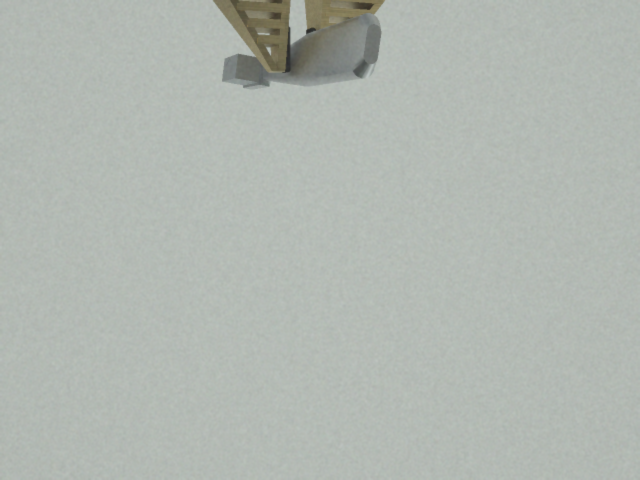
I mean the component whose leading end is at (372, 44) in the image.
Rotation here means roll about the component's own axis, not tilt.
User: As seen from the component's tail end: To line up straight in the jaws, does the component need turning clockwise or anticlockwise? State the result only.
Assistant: clockwise
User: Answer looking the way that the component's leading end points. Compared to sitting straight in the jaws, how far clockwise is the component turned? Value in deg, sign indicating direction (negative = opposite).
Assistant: -8
